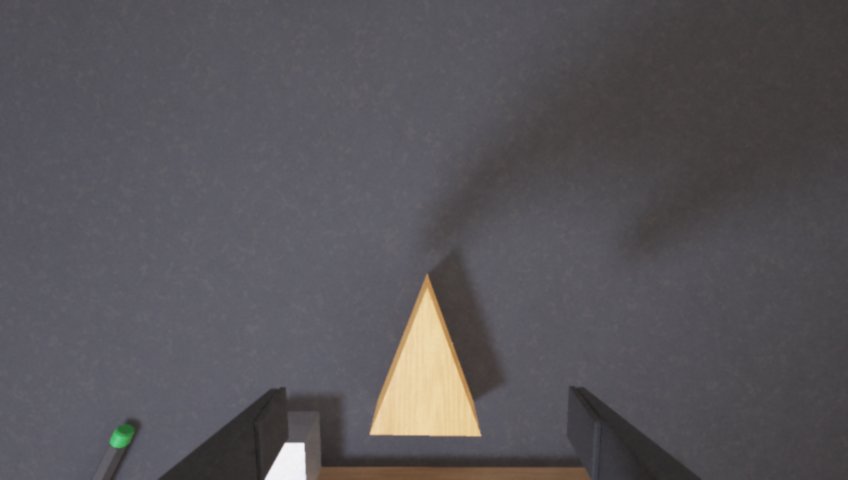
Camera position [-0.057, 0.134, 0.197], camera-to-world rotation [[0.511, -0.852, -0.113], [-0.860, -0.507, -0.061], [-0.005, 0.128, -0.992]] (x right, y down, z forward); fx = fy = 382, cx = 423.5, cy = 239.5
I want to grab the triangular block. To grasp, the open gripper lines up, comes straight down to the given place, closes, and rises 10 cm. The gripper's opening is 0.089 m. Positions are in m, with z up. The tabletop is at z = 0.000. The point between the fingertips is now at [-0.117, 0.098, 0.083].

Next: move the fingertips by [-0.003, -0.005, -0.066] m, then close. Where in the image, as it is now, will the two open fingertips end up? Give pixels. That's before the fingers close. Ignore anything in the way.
[341, 344] and [523, 343]

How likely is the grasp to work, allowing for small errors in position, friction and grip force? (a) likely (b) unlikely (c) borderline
a

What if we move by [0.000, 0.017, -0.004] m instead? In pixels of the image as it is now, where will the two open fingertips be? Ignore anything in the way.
[246, 380] and [519, 378]

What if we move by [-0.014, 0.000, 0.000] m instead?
[268, 445] and [543, 444]
